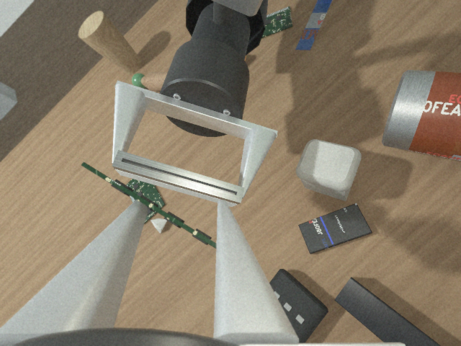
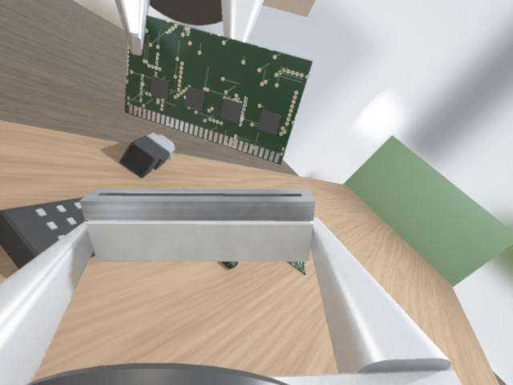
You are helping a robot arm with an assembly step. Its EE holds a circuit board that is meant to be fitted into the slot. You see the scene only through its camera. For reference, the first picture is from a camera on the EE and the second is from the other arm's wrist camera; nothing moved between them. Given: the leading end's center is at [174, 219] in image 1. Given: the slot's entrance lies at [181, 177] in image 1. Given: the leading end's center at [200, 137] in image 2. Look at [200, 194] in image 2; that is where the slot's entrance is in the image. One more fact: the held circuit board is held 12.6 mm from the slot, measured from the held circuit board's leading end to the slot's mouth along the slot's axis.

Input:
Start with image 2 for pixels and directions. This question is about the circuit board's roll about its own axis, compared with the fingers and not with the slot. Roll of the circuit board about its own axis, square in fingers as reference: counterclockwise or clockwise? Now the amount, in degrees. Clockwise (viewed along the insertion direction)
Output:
clockwise, 30°
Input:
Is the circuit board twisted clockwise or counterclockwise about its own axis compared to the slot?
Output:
clockwise
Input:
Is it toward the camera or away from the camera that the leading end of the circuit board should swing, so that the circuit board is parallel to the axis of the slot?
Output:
toward
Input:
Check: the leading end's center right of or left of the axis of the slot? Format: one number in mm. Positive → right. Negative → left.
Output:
1
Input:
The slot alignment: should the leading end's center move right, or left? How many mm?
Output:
left, 1 mm
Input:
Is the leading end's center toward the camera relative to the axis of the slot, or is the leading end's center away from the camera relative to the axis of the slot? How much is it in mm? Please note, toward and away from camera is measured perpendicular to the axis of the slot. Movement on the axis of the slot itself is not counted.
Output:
away, 24 mm
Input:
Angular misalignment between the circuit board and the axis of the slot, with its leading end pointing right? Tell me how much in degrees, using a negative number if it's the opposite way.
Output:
-13
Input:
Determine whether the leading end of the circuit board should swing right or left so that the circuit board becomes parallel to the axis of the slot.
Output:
right
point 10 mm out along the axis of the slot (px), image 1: [182, 173]
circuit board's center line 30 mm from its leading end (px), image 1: [156, 209]
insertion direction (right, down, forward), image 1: [-0.22, 0.22, 0.95]
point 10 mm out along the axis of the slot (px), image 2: [198, 165]
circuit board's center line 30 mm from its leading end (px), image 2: [214, 51]
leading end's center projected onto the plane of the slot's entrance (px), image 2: [202, 168]
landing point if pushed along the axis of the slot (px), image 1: [174, 220]
